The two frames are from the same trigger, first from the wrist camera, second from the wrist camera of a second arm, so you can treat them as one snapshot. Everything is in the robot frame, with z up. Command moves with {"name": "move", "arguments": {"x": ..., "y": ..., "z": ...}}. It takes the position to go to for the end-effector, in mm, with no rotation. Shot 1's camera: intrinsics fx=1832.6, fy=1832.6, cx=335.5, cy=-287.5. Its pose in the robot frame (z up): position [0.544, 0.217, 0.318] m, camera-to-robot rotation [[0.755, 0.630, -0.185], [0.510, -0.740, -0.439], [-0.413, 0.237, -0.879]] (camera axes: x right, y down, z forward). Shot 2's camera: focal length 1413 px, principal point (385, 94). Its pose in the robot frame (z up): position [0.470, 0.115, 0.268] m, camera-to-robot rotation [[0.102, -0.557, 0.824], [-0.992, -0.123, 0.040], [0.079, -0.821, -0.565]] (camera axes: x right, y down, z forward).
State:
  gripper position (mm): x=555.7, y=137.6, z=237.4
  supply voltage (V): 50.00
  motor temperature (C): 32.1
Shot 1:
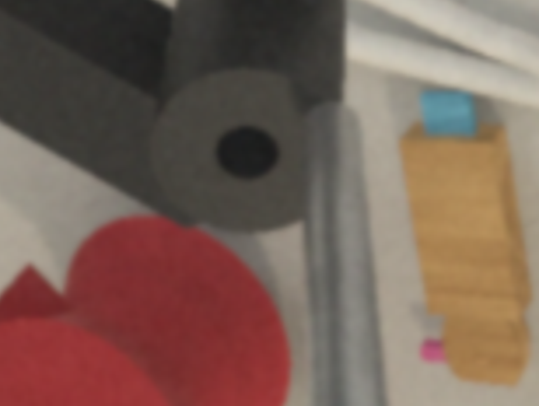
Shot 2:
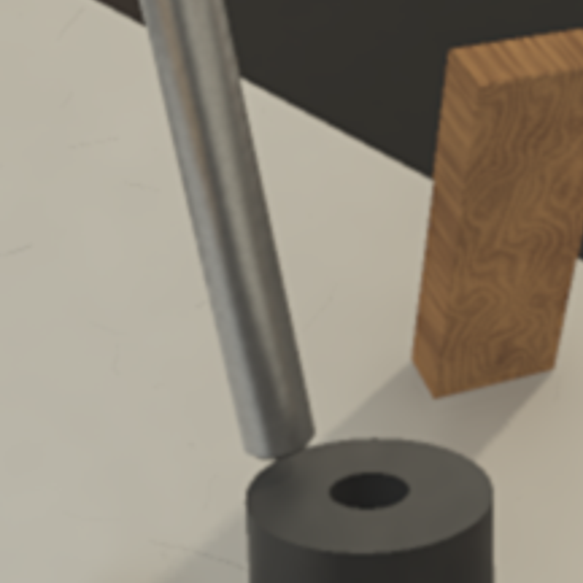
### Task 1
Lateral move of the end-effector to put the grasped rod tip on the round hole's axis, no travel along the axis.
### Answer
{"name": "move", "arguments": {"x": 551.9, "y": 131.1, "z": 240.0}}
